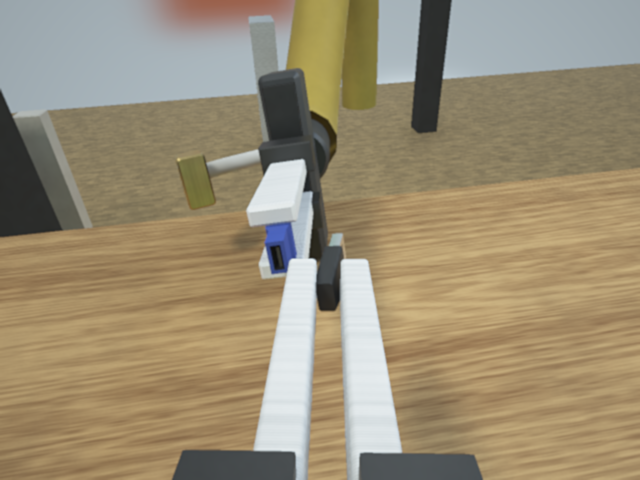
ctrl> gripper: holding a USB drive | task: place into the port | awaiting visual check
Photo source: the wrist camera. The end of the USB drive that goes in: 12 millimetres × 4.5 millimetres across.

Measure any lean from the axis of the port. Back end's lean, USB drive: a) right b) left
b
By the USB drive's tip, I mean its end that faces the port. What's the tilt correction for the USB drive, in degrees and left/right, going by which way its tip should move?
8° left
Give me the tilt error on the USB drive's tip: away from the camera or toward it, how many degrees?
Toward the camera, 7°
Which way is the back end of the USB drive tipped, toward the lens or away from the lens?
Away from the lens
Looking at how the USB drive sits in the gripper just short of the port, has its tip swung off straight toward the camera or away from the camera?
Its tip has swung 7° toward the camera.
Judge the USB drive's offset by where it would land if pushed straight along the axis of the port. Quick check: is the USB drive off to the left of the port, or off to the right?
It's off to the right.
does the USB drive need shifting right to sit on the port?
no
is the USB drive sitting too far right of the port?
yes
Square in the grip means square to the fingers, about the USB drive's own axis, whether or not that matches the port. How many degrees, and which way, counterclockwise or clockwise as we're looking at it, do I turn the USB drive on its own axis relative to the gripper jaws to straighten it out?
8 degrees clockwise
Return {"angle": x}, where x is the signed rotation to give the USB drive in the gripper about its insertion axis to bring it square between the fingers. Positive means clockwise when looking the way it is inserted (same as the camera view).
{"angle": 8}
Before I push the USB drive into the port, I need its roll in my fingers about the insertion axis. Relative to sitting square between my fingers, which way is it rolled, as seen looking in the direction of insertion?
Counterclockwise
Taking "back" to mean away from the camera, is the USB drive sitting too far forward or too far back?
too far forward
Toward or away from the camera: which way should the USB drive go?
Away from the camera
